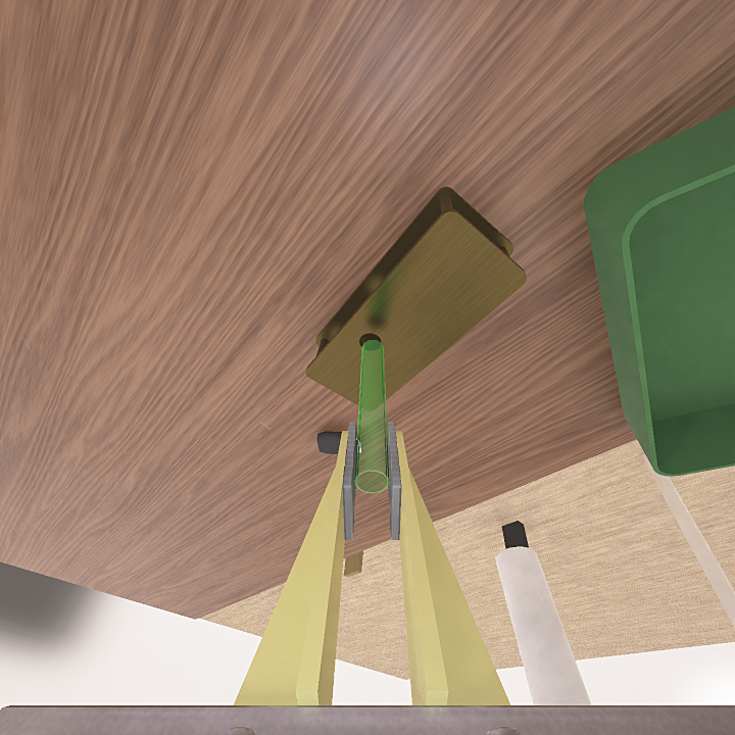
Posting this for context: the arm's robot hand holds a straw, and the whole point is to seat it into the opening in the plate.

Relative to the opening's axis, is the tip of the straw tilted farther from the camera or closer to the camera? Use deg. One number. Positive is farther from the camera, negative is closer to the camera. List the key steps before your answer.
Tip at [372, 349]
50 mm back along its center line: [372, 414]
If it were straight, that would be at [362, 428]
The difference has a component of 13.4 px closer to the camera
At about 1.69 px/mm, that's 13.4 / 1.69 = 7.9 mm
Its back end leans asin(7.9 / 50) = 9° that way, so its tip points farther from the camera
Answer: 9
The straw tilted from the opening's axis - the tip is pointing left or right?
Left
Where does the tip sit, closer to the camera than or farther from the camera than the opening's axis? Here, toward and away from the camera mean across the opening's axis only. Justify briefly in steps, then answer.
Tip at [372, 349], opening at [370, 342]
Gap along the axis ≈ 11.8 mm
Pushed straight in, it lands at [374, 335]
Its miss has a component of 7.6 px closer to the camera
Scale that way ≈ 1.54 px/mm
Offset = 7.6 / 1.54 = 4.9 mm
Answer: Closer
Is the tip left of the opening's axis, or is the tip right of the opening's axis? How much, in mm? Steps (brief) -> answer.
Tip at [372, 349], opening at [370, 342]
Gap along the axis ≈ 11.8 mm
Pushed straight in, it lands at [374, 335]
Its miss has a component of 3.3 px right
Scale that way ≈ 1.92 px/mm
Offset = 3.3 / 1.92 = 1.7 mm
Answer: Right, 1.7 mm
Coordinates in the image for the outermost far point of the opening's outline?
[369, 350]
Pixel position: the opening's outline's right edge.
[381, 343]
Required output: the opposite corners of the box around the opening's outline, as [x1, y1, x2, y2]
[359, 333, 381, 350]
